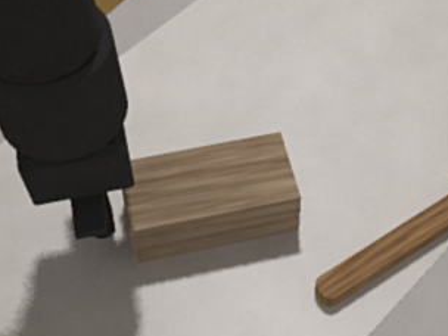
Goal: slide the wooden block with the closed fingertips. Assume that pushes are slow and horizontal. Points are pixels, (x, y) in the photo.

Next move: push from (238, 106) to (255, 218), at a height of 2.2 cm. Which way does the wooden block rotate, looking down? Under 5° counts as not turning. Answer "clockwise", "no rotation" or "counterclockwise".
clockwise

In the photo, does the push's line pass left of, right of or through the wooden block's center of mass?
Right of it
